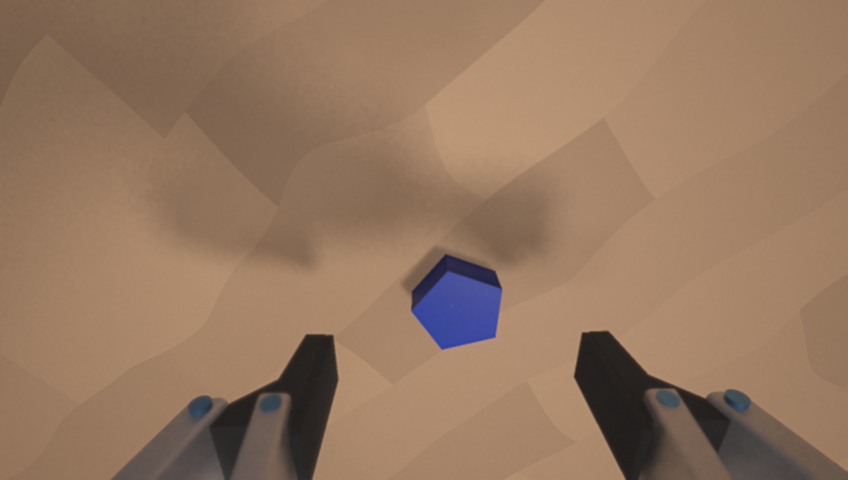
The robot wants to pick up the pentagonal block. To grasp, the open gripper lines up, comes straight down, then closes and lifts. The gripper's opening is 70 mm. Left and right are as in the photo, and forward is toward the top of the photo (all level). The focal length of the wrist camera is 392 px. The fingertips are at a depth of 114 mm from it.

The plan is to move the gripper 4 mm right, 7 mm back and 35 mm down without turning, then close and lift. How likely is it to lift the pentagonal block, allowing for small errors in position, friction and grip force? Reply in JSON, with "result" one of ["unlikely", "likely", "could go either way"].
{"result": "could go either way"}
